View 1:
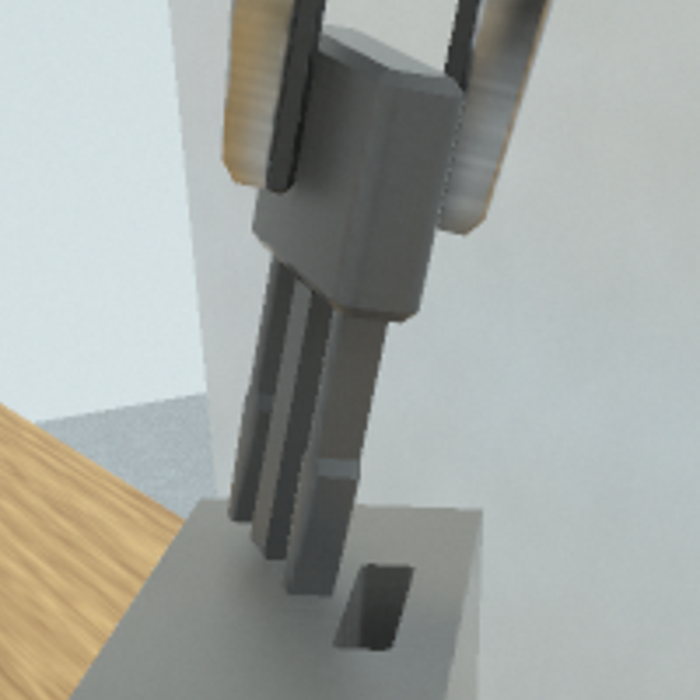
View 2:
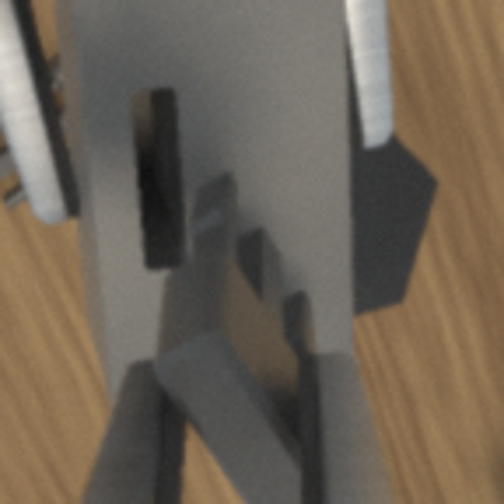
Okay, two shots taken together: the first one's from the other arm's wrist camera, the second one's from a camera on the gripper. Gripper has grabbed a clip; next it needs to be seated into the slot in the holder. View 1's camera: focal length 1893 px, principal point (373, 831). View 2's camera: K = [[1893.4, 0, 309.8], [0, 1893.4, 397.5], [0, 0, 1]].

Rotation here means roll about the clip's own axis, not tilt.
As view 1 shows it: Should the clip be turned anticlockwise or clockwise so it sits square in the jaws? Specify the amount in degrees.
clockwise, 27°
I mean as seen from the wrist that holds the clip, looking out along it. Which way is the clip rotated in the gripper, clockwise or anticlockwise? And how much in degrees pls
anticlockwise, 27°
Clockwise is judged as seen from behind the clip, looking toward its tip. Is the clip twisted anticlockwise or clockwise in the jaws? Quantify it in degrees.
anticlockwise, 27°
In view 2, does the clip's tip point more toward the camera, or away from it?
away
